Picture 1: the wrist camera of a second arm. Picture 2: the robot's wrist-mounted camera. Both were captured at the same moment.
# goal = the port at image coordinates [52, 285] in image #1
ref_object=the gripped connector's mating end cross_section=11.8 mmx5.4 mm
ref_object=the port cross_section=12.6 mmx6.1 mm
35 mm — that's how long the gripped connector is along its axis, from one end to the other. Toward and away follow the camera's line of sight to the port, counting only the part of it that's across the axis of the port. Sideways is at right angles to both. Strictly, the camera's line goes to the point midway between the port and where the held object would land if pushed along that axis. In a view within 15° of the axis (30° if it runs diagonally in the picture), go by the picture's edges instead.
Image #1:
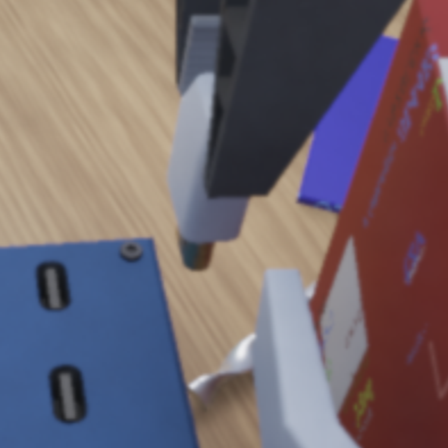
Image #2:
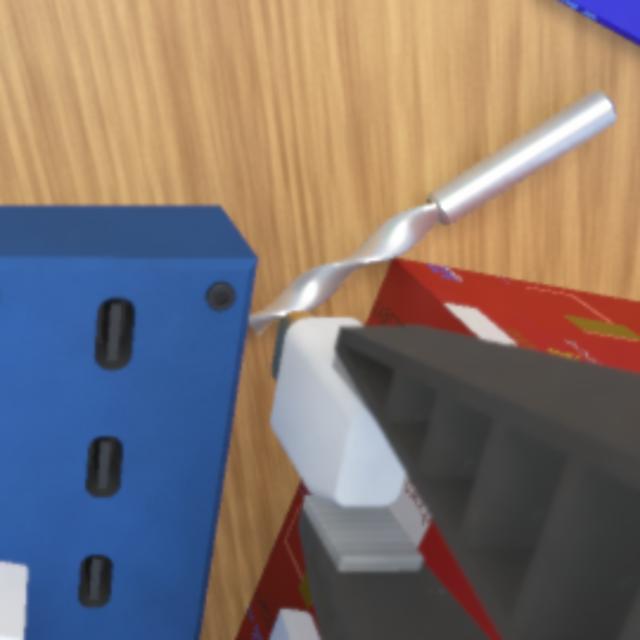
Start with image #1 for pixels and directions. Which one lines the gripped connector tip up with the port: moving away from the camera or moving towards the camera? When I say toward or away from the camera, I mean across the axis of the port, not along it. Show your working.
Image #1: tip at (192, 248), port at (52, 285)
Image #2: tip at (291, 346), port at (114, 334)
Let g be the gap along the axis, d the offset away from image #1's camera, and s the offset to the right in image #1
s ≈ 25.4 mm
In image #1 it looks 7.5 mm out along the axis: 0.64 g + 0.76 d - 0.08 s = 7.5
In image #2 it looks 9.1 mm out along the axis: 0.4 g - 0.79 d + 0.46 s = 9.1
Solving: g = 6.9 mm, d = 6.8 mm
Answer: Towards
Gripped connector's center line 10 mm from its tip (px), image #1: (201, 211)
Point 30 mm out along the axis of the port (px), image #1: (54, 168)
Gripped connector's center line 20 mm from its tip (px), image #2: (335, 404)
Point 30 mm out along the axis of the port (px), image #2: (137, 421)
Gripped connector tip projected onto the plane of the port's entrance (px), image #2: (280, 329)
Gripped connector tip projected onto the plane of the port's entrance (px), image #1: (188, 272)
